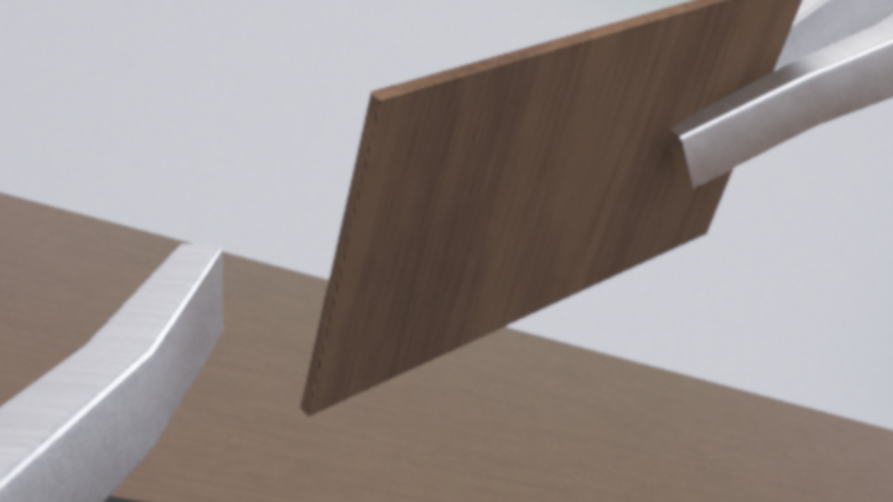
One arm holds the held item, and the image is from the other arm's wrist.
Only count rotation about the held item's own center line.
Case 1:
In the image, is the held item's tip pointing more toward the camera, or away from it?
Toward
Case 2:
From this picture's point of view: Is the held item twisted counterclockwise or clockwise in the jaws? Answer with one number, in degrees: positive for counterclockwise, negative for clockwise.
-16
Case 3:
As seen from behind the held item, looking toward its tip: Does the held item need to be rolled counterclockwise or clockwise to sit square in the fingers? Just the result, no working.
Clockwise
